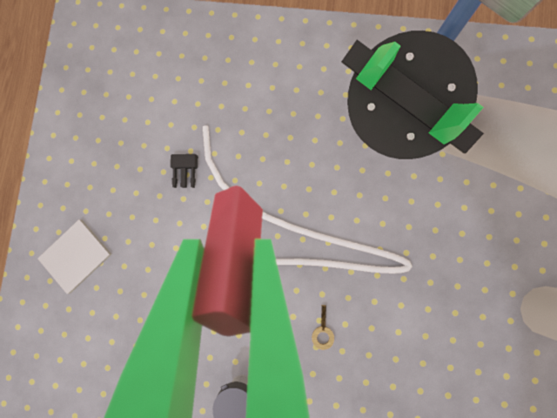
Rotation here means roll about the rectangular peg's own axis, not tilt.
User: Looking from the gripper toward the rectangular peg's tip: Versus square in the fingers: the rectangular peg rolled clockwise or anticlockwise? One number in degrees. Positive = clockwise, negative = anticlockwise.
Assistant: -30.5
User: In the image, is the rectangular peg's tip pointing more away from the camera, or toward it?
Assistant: away
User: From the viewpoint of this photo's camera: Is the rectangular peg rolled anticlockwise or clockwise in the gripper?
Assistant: anticlockwise
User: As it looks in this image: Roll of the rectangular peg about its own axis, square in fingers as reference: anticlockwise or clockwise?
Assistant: anticlockwise
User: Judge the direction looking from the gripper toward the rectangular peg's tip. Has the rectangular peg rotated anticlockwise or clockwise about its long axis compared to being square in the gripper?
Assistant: anticlockwise
